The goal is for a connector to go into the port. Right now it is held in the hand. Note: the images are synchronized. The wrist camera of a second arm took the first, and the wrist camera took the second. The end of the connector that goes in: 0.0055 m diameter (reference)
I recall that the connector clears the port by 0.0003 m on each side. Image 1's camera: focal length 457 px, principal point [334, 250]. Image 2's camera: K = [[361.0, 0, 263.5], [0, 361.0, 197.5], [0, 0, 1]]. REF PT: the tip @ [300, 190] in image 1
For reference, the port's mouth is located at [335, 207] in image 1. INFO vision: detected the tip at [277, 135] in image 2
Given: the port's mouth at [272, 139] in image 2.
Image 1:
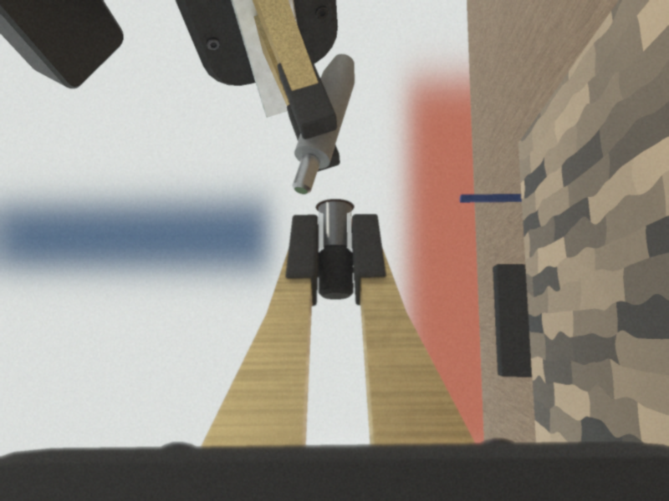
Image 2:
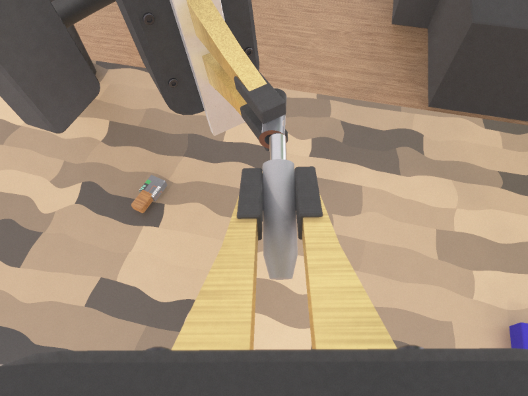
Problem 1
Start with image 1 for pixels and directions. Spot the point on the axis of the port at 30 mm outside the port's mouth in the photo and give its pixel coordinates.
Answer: [333, 111]
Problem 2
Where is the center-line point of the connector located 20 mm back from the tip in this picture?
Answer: [320, 132]
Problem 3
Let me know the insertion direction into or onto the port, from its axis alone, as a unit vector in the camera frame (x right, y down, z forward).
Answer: [0.01, 0.94, -0.34]
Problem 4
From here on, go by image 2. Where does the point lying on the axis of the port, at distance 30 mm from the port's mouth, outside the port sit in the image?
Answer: [267, 209]
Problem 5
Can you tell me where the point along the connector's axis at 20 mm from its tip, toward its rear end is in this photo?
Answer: [279, 191]
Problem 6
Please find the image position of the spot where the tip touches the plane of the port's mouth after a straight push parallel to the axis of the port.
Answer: [278, 121]
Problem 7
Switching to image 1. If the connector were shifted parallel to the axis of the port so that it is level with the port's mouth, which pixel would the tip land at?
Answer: [300, 212]
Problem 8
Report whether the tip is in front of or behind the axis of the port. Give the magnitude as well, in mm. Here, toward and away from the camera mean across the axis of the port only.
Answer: behind, 3.2 mm
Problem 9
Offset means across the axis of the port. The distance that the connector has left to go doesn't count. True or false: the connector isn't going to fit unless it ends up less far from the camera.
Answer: True
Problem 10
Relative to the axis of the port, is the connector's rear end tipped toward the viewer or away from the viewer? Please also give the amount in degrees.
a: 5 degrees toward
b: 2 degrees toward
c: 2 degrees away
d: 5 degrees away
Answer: c
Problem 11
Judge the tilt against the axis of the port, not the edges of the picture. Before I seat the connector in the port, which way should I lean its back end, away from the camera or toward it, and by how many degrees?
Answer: Toward the camera, by 2 degrees.
